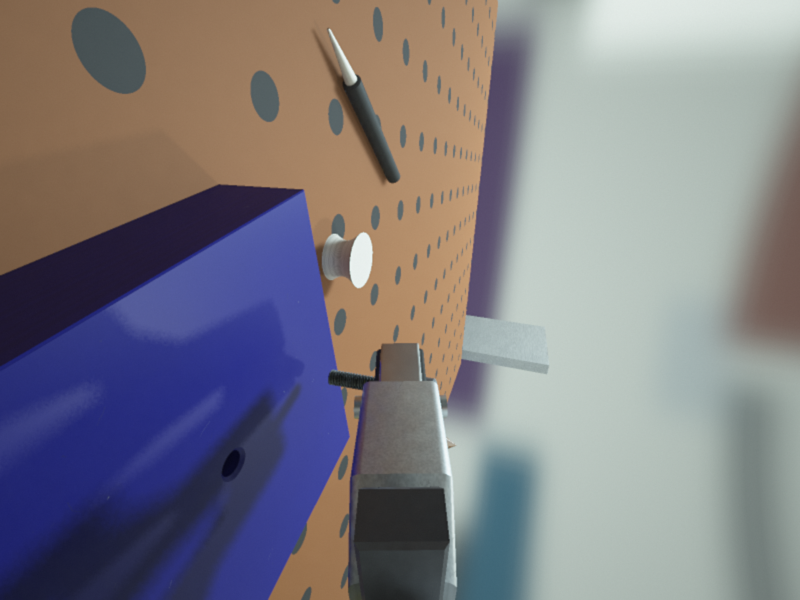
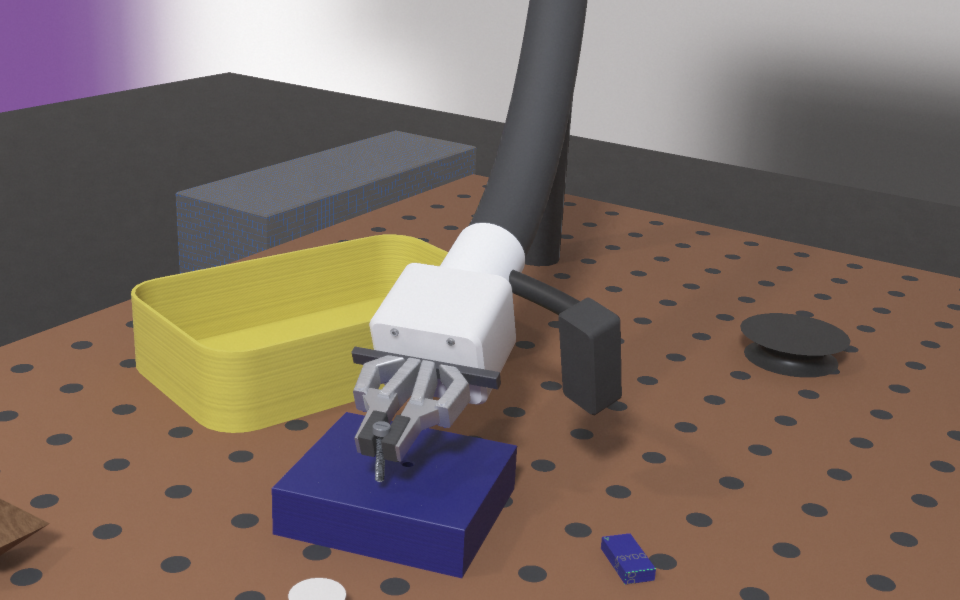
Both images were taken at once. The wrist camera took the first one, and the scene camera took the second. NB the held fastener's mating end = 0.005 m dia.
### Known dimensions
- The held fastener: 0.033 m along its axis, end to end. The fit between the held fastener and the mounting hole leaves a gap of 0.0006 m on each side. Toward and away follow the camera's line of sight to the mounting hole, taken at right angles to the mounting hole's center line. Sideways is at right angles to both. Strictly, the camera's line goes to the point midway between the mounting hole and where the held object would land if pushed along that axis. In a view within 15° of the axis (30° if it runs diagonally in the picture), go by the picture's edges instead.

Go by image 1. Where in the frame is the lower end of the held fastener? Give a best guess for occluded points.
(331, 377)
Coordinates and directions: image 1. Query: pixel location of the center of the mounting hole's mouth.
(233, 464)
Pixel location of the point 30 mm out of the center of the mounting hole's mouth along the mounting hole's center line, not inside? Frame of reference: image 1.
(345, 499)
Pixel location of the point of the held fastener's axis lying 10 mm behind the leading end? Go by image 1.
(360, 382)
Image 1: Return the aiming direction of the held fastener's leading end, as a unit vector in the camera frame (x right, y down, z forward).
[-0.96, -0.10, 0.28]
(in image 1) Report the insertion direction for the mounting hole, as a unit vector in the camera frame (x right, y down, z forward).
[-0.95, -0.14, 0.28]
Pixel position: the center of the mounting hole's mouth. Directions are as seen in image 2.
(407, 463)
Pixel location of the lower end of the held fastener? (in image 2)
(379, 479)
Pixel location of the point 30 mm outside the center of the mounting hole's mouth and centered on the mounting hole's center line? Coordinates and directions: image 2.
(409, 416)
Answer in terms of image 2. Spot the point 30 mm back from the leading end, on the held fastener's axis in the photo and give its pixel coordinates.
(381, 431)
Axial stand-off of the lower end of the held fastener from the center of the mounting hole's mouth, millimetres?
8.1 mm
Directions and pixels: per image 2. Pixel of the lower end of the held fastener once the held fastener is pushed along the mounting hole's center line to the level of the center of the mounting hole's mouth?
(379, 492)
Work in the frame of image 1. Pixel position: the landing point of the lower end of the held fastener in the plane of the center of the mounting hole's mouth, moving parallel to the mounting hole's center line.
(308, 372)
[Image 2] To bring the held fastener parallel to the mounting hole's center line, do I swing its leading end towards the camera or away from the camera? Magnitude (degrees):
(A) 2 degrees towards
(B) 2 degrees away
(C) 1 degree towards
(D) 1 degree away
A
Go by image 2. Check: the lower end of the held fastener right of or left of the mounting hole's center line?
left
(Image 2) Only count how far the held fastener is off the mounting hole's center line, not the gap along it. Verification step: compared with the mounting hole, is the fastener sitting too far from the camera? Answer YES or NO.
NO
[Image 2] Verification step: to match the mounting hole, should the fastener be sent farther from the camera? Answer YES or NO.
YES
